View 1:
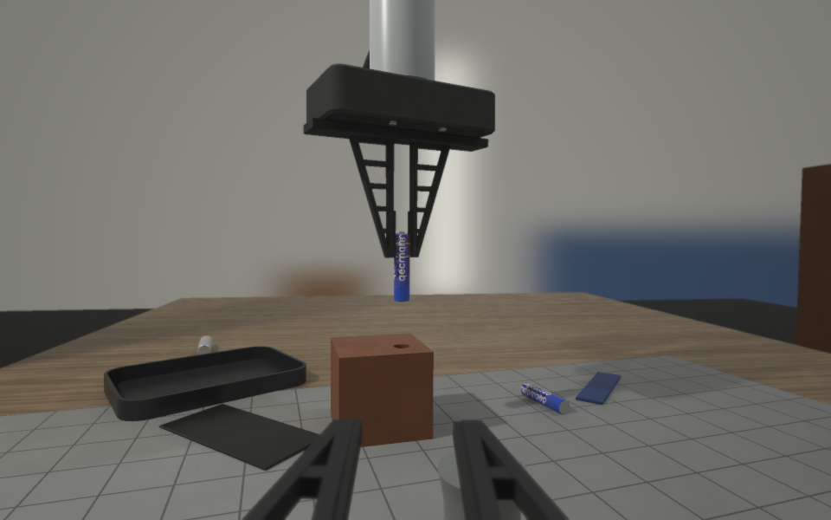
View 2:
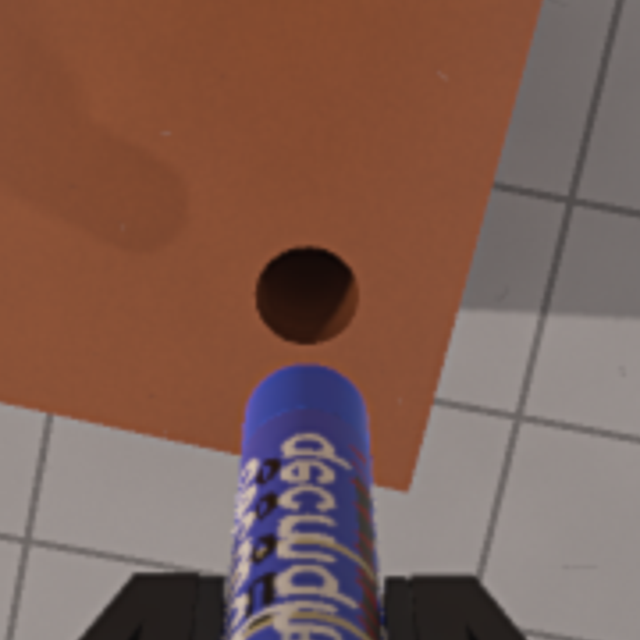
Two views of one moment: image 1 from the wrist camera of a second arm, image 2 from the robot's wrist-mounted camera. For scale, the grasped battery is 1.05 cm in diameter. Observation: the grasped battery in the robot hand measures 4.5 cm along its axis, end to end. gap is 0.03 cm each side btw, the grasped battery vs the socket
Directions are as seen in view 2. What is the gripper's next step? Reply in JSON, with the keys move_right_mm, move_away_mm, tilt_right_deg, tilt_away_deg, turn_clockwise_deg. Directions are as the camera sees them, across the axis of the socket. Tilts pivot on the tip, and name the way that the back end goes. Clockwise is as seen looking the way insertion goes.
{"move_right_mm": -0.1, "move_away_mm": 0.2, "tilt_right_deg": 0, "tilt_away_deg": 0, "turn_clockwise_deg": 0}
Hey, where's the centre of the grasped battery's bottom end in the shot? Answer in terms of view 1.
(401, 300)
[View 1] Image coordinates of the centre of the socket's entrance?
(401, 346)
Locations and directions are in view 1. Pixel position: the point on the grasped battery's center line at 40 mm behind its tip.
(401, 239)
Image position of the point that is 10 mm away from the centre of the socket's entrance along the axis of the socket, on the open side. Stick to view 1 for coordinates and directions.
(401, 331)
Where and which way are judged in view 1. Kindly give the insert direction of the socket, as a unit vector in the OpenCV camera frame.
[0.00, 1.00, 0.04]
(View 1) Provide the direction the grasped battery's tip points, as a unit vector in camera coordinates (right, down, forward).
[0.00, 1.00, 0.04]
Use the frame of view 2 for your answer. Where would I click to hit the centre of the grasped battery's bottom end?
(306, 419)
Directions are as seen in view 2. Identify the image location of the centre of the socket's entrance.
(307, 295)
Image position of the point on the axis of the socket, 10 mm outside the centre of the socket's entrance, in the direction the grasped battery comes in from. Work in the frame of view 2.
(306, 332)
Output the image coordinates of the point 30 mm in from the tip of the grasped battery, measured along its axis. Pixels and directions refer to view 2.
(304, 618)
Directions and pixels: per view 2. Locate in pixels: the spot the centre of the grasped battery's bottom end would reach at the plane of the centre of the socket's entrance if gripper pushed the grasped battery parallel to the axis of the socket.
(307, 294)
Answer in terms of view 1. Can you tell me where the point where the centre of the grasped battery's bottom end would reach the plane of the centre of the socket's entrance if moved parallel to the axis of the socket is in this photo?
(401, 346)
